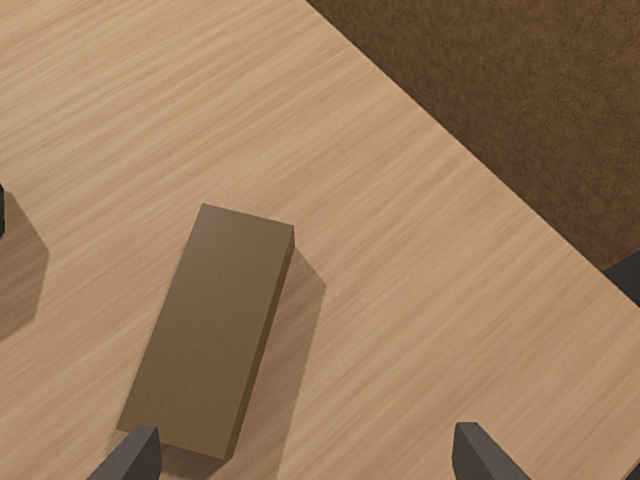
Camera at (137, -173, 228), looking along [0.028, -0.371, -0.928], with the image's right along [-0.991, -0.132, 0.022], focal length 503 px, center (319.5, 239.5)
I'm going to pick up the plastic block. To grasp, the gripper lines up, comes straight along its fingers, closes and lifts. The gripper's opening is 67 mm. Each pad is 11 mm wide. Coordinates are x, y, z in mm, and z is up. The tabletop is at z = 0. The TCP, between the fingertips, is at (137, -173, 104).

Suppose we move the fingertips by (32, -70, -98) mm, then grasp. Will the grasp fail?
Yes.

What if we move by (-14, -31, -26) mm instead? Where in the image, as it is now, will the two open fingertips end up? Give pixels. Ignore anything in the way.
(255, 341) and (479, 339)

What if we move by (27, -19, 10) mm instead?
(50, 337) and (349, 335)
